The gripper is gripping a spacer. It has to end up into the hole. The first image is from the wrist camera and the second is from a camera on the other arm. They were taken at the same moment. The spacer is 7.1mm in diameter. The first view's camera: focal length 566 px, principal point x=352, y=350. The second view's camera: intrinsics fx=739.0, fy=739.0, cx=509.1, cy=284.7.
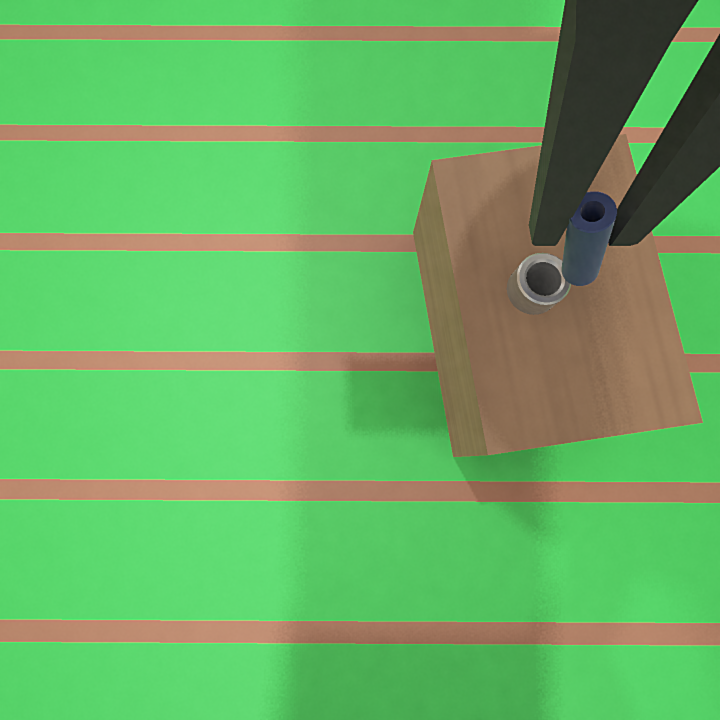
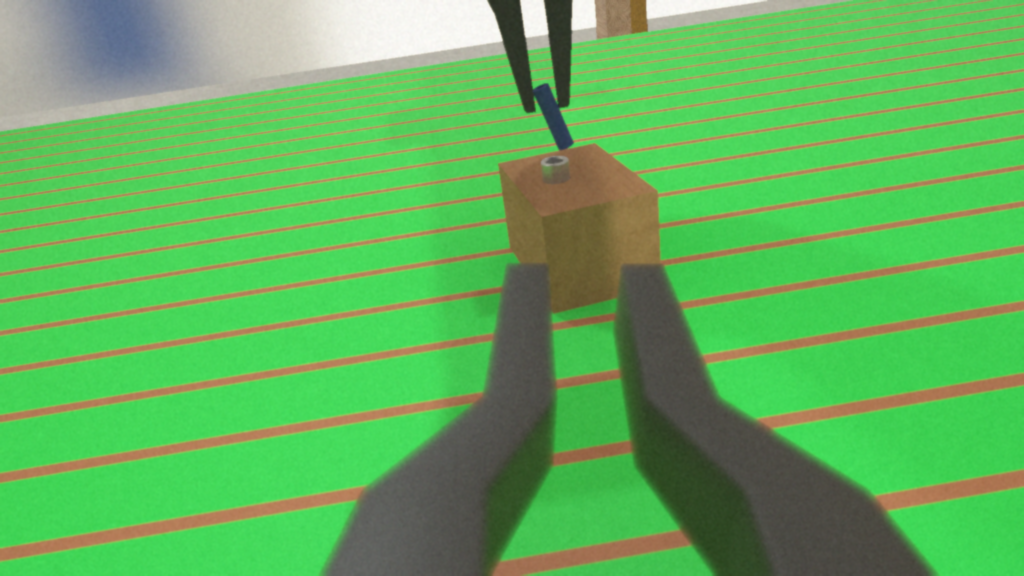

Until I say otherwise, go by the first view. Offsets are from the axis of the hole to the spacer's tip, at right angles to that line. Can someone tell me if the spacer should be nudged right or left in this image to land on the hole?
It should be nudged left.
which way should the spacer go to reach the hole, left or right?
left
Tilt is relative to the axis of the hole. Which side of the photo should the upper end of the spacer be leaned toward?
The right.
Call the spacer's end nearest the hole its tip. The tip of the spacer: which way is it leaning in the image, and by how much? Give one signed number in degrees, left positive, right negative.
-17°
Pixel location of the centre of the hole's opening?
x=544, y=277
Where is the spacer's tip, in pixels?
x=580, y=269
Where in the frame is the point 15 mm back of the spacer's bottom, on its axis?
x=586, y=240
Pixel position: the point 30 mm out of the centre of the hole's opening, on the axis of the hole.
x=607, y=217
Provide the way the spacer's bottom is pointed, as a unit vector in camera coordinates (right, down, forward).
[0.30, 0.21, 0.93]
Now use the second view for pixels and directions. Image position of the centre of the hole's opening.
x=554, y=160
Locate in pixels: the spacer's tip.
x=566, y=146
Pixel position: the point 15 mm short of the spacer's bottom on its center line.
x=551, y=113
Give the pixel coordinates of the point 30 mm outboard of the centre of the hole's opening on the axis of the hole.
x=546, y=87
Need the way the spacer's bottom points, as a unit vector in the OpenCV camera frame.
[0.42, 0.79, 0.44]
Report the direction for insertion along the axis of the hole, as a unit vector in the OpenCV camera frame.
[0.13, 0.87, 0.47]
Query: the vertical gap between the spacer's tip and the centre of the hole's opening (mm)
5.2 mm
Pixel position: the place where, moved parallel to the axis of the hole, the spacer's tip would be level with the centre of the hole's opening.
x=567, y=158
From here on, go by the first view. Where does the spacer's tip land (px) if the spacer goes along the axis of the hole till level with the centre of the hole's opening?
x=570, y=277
